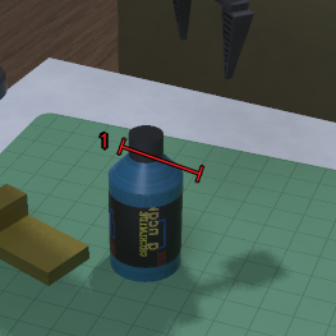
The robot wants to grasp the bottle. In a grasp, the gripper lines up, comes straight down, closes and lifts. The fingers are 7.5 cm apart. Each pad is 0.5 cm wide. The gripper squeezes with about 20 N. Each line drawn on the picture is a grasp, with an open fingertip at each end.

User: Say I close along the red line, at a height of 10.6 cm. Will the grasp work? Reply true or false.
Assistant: true
